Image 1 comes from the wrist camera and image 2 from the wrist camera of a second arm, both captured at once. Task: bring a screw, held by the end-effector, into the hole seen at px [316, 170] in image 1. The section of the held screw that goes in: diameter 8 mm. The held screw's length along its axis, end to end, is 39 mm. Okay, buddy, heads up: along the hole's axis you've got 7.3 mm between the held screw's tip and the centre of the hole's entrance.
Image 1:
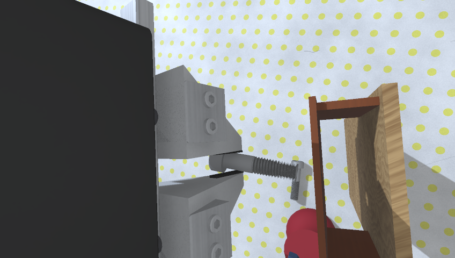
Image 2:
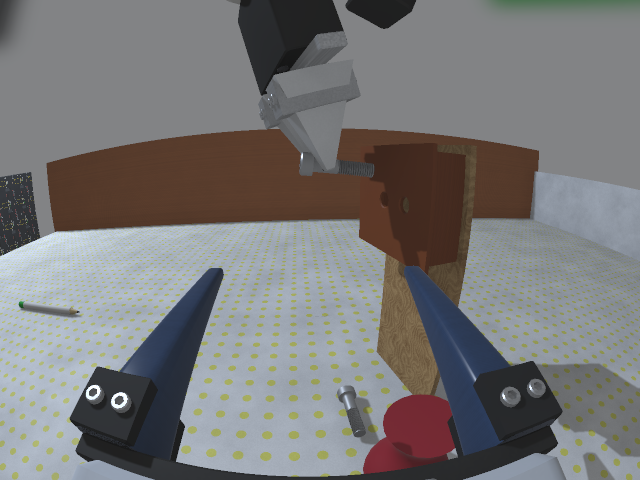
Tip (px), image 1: (297, 172)
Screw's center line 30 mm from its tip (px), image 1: (231, 160)
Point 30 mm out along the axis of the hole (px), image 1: (256, 169)
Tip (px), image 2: (372, 170)
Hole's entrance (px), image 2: (383, 199)
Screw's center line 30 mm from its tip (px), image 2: (317, 164)
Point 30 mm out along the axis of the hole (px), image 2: (333, 201)
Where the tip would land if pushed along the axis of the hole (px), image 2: (383, 170)
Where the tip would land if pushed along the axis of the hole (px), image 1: (315, 172)
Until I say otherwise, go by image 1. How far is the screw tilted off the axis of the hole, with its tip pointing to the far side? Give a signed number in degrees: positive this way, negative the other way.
+7
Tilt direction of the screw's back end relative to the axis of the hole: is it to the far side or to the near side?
Near side
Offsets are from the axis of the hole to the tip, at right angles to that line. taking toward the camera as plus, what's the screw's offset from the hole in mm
+16 mm
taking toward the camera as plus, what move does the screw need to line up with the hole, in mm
-16 mm
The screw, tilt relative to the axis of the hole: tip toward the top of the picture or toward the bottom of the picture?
Down
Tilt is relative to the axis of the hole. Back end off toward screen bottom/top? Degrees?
Toward screen top, 11°
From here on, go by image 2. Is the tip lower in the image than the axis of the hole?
No
